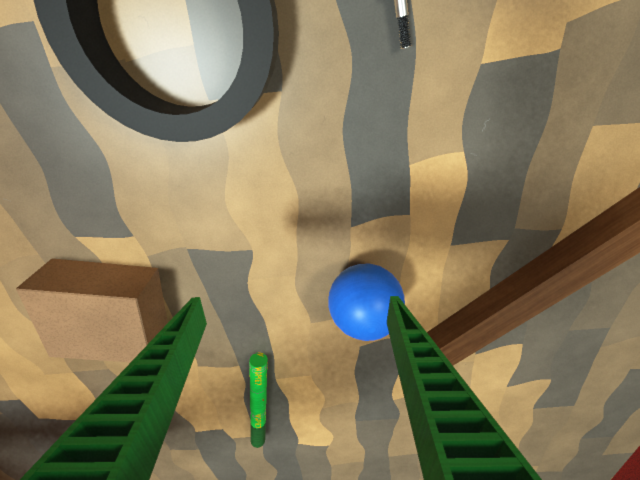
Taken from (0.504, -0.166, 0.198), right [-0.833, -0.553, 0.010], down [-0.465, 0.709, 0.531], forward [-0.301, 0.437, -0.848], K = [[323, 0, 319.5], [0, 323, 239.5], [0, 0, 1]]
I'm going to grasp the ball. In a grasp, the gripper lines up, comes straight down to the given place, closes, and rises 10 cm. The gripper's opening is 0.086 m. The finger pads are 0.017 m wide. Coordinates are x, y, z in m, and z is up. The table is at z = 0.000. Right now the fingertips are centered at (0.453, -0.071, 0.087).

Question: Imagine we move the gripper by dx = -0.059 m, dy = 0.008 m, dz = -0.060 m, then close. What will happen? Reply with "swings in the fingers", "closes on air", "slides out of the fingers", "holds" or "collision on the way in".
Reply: holds
